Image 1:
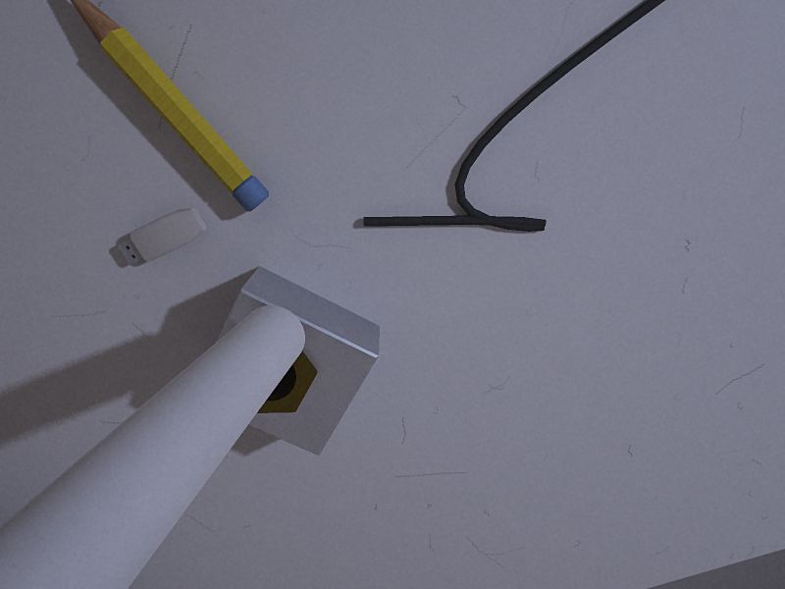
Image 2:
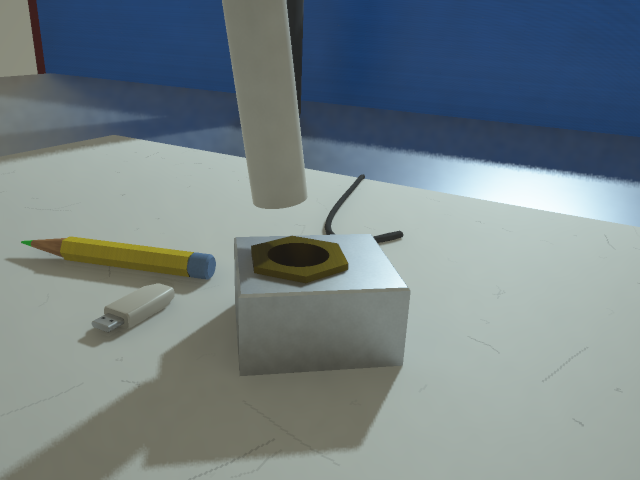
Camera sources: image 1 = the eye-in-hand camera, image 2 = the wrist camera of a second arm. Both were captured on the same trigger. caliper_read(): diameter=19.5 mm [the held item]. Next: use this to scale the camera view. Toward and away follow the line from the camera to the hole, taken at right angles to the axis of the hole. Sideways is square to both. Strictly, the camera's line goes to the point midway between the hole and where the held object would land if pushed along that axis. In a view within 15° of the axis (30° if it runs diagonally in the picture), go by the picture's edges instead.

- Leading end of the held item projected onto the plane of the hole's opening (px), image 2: [279, 231]
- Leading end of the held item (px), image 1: [274, 335]
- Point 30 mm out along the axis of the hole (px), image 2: [300, 164]
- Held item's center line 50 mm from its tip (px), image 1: [194, 420]

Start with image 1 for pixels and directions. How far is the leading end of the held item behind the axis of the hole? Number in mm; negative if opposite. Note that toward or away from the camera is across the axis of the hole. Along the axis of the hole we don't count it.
-21
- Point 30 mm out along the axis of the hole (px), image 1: [243, 425]

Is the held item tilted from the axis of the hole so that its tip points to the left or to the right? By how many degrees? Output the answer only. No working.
Right, 8 degrees

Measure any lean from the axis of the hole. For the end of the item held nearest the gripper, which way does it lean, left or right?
left
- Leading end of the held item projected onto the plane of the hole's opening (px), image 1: [282, 320]
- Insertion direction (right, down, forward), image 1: [0.00, -0.35, 0.94]
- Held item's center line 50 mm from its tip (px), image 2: [260, 50]
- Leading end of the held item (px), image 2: [280, 198]
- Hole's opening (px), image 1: [266, 375]
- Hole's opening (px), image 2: [298, 254]

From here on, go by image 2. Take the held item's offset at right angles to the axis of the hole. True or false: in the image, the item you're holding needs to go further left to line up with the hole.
False

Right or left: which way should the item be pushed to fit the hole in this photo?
It should be pushed to the right.
